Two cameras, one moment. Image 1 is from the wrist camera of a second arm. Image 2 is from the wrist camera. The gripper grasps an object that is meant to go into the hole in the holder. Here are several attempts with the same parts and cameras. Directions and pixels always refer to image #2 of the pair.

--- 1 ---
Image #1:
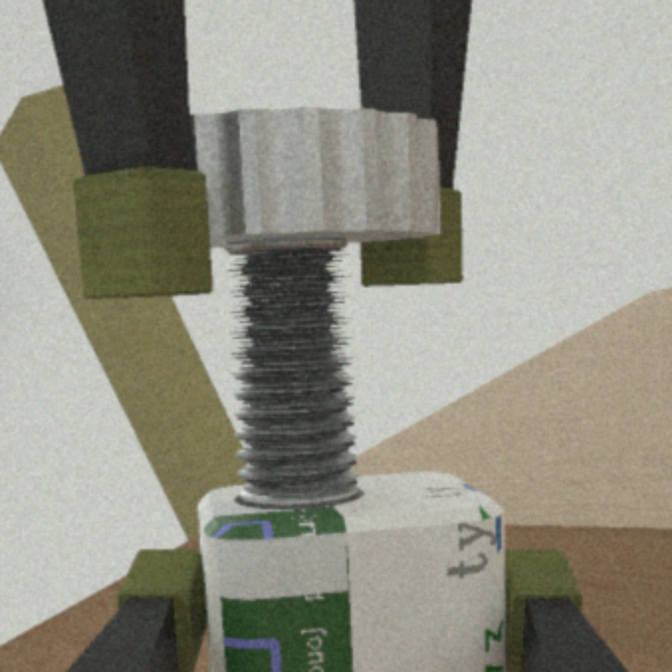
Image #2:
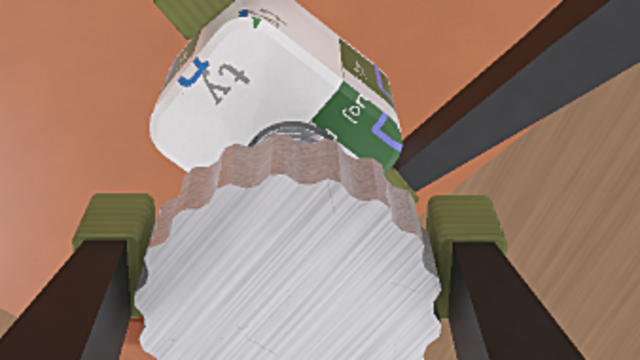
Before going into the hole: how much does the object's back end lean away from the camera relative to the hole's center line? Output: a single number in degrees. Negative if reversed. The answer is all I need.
0.0

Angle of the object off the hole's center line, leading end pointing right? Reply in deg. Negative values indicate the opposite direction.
0.0

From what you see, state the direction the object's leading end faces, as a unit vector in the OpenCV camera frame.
[0.01, -0.39, 0.92]

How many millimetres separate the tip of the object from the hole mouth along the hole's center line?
0.2 mm

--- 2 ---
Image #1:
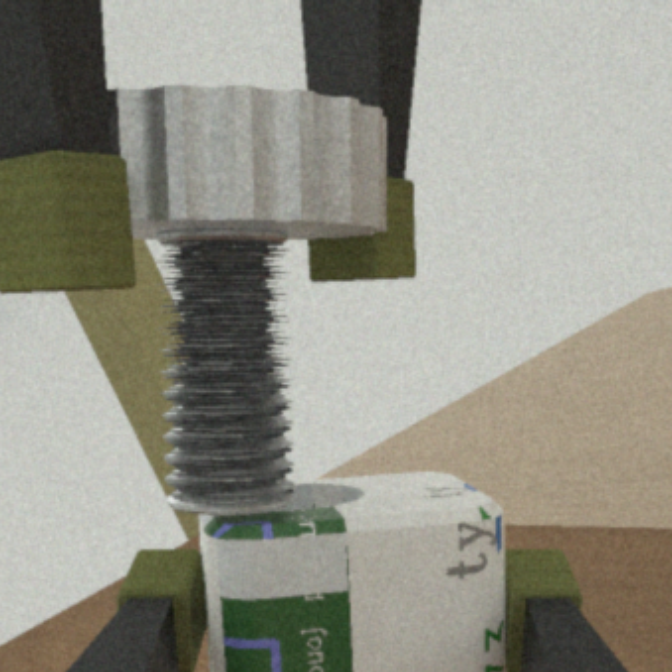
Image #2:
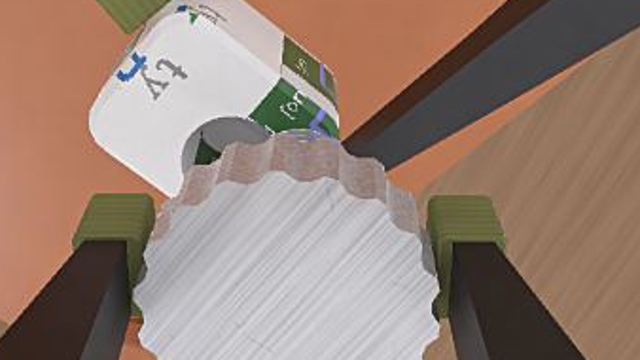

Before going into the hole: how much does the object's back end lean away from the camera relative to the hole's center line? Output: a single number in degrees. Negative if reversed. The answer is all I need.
-0.6

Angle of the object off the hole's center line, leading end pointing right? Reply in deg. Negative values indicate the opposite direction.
1.9

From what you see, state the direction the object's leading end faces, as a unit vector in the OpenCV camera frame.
[0.04, -0.37, 0.93]

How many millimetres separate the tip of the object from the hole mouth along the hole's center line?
1.3 mm
